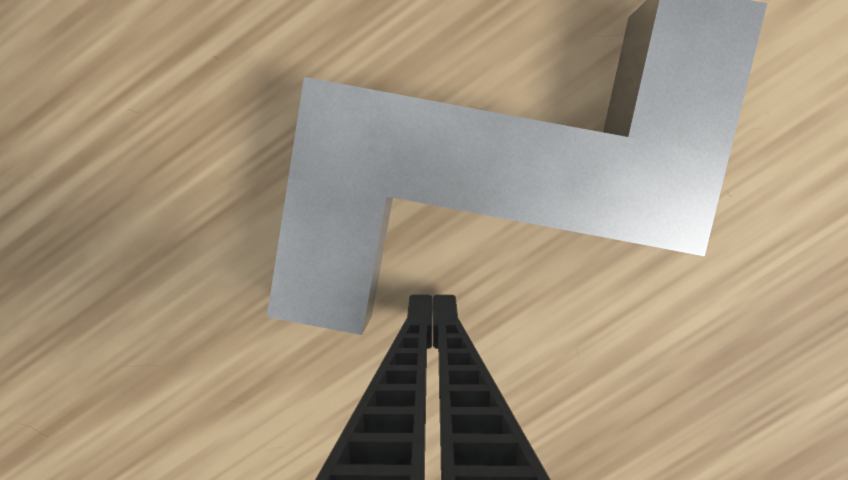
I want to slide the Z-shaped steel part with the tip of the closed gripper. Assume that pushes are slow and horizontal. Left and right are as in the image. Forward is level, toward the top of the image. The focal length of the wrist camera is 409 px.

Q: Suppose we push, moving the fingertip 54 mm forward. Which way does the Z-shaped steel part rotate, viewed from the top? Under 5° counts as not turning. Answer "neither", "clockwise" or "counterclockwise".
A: clockwise
